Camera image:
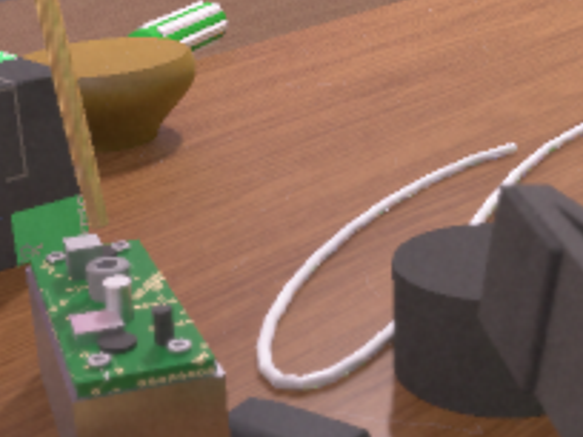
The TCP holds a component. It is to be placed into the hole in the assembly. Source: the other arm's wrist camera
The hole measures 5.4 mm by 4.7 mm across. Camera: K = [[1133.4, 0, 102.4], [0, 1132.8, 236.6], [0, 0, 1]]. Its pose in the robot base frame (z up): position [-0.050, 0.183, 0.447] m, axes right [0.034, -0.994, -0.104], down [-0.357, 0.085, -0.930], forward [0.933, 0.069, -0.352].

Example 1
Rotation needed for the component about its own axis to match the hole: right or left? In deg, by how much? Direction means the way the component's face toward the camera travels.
Hard to tell from this view: probably between 29 degrees left and 32 degrees right. I'd look again from closer, or from another side.
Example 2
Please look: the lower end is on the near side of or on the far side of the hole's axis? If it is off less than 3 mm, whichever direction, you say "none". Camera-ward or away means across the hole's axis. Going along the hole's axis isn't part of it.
far side
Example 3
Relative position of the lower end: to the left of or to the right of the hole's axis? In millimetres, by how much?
left, 0.9 mm
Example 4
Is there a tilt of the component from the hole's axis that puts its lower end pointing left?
no
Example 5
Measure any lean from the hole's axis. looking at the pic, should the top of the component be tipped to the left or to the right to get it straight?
right
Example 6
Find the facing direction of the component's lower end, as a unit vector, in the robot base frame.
[-0.02, -0.11, -0.99]
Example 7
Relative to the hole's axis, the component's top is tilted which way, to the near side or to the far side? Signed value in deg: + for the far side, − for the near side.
2
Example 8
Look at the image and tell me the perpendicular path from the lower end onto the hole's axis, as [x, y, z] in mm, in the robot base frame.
[-7.4, -1.4, 0.0]
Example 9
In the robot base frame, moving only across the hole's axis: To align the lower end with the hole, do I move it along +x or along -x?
-x
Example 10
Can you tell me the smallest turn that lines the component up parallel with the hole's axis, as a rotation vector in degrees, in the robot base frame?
[7, -1, 0]
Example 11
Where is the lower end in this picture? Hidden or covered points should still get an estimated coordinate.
(99, 225)
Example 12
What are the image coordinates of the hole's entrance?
(107, 264)
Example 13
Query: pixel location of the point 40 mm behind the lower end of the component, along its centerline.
(56, 44)
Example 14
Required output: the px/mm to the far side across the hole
1.8
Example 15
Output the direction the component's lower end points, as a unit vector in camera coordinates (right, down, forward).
[0.22, 0.92, 0.32]
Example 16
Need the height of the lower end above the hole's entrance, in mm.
6.1 mm
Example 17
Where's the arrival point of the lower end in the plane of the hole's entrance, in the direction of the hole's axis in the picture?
(102, 251)
